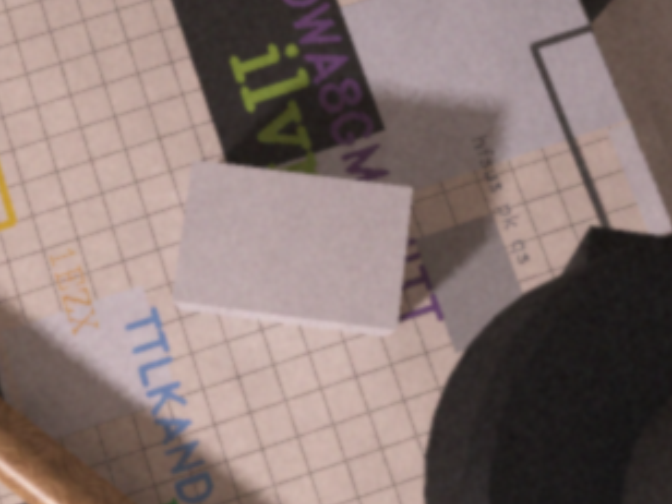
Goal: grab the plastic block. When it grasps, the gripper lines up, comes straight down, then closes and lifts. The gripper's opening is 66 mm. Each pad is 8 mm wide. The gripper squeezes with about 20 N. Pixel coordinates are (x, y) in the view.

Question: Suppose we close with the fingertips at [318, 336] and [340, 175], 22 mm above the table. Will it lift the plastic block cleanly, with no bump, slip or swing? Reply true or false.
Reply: true
